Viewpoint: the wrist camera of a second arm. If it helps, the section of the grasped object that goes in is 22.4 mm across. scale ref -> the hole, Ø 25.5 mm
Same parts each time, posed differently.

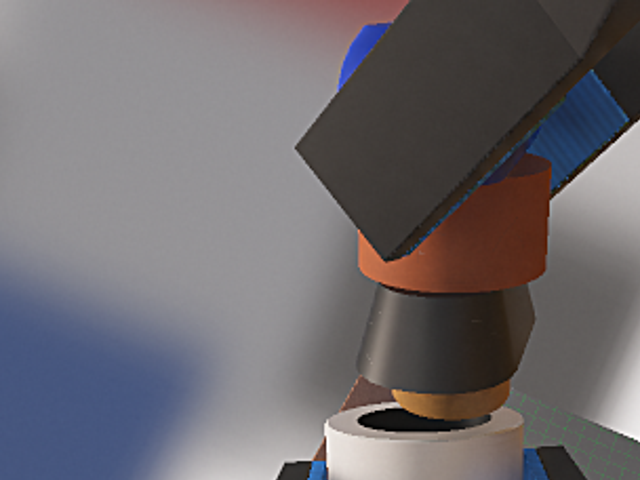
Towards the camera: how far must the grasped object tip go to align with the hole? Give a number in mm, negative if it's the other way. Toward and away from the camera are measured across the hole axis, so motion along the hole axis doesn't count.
+3
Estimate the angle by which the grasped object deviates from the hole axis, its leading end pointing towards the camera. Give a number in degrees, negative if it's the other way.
-15
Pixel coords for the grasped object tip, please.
(451, 395)

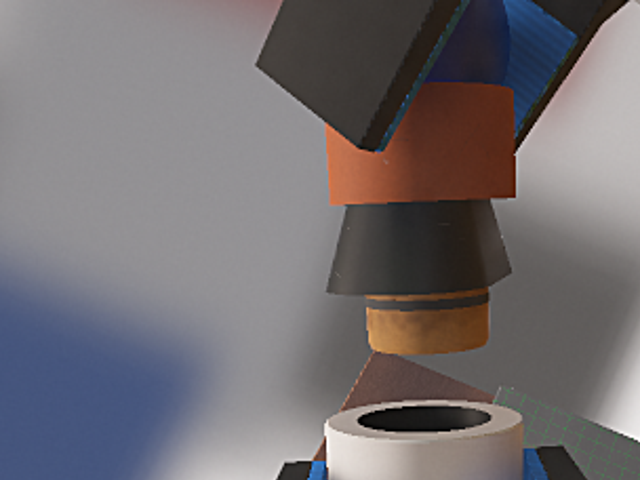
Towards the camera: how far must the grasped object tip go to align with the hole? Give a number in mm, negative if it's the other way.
+2
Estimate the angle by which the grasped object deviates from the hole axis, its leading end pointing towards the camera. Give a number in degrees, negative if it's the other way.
-3
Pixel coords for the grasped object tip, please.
(429, 344)

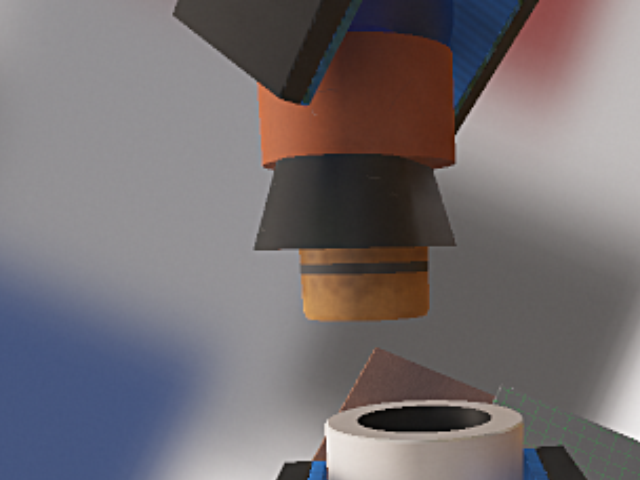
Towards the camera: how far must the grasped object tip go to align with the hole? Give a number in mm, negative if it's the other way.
-2
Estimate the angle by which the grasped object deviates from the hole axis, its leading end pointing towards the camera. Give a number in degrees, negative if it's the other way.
0
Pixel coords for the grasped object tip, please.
(367, 315)

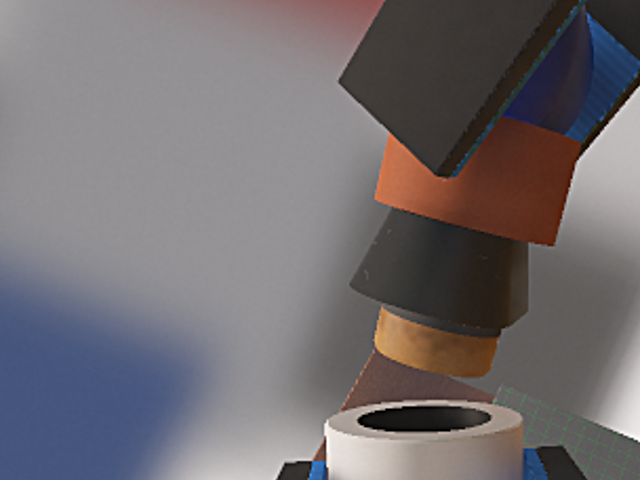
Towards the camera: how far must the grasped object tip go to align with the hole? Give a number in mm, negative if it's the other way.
+1
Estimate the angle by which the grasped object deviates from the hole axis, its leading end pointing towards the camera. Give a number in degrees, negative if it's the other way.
-5
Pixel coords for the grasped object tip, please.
(431, 359)

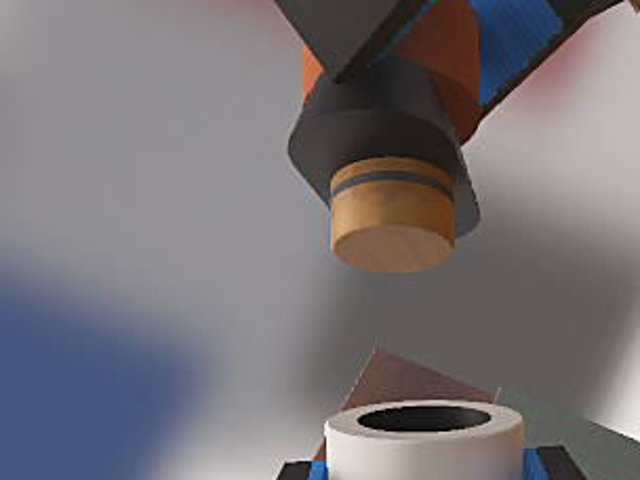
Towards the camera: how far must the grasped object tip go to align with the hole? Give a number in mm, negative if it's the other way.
+2
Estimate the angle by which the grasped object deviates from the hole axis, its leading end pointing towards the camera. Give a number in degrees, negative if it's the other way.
+23
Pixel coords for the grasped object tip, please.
(392, 250)

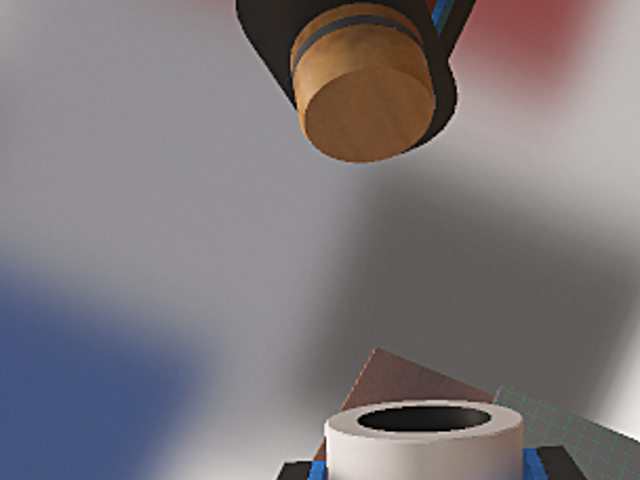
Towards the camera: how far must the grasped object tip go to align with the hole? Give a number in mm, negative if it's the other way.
-5
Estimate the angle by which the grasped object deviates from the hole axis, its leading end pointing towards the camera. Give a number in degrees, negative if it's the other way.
+32
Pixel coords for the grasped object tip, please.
(368, 118)

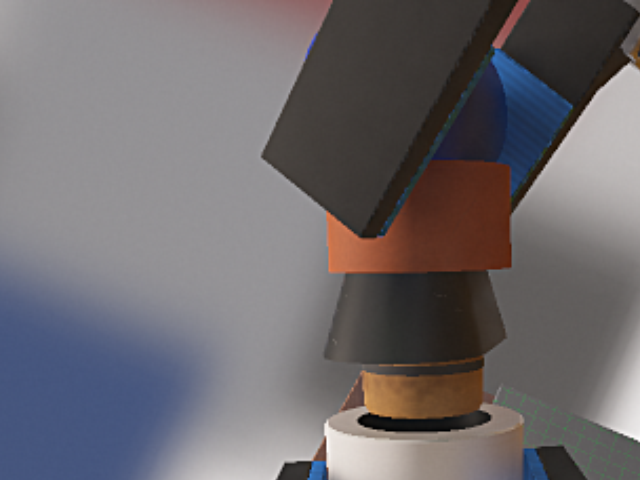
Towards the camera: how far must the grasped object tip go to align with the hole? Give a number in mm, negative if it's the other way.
0
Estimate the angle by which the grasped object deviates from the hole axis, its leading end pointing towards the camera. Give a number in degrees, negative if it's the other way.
0
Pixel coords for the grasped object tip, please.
(424, 407)
